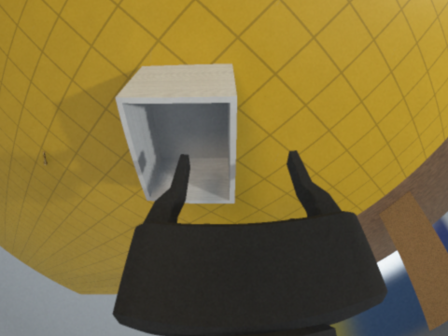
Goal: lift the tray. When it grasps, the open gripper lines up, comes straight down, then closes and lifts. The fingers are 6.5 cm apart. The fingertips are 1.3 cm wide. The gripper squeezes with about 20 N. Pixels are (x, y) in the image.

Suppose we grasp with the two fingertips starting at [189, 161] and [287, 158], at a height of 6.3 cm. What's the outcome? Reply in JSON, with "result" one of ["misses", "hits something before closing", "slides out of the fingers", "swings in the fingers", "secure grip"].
{"result": "misses"}
